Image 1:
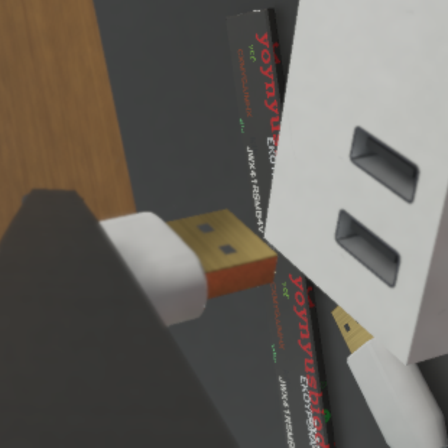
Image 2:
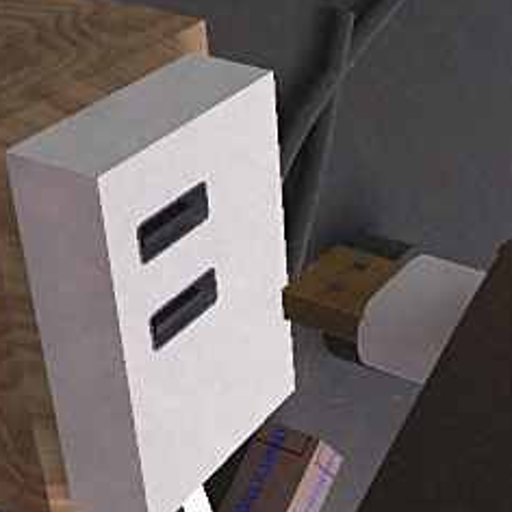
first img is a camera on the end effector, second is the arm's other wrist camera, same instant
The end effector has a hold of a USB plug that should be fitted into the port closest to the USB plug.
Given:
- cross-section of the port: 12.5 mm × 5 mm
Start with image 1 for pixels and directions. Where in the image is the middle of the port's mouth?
(366, 247)
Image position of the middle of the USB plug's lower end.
(250, 244)
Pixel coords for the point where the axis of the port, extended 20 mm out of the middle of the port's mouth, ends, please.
(246, 276)
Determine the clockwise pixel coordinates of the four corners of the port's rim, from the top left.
(341, 210), (399, 256), (392, 286), (336, 239)
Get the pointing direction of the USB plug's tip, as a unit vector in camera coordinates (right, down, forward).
[0.91, -0.15, 0.39]
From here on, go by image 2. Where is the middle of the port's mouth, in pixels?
(174, 221)
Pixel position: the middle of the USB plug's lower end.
(309, 280)
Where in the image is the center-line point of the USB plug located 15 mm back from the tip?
(415, 313)
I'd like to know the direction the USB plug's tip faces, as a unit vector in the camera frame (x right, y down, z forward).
[-0.91, -0.23, 0.35]
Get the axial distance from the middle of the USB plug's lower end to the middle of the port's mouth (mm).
19 mm
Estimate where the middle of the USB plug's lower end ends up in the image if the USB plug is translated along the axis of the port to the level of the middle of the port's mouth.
(184, 242)
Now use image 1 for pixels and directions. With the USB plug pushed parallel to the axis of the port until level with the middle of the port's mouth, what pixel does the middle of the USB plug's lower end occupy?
(364, 218)
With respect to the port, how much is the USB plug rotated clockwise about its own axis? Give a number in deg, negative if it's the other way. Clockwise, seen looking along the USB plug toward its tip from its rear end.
1
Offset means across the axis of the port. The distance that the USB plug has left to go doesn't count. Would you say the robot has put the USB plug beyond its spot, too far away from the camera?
No
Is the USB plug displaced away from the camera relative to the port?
No
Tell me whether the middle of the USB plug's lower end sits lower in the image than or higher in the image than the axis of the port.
higher
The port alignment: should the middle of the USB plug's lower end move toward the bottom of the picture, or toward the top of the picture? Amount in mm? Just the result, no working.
down, 4 mm
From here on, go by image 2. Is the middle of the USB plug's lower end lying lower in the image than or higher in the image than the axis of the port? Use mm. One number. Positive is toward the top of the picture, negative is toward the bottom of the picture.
-2
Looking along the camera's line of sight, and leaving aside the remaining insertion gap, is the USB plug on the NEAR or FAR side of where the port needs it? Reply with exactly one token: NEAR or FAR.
FAR
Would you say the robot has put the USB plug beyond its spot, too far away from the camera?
Yes
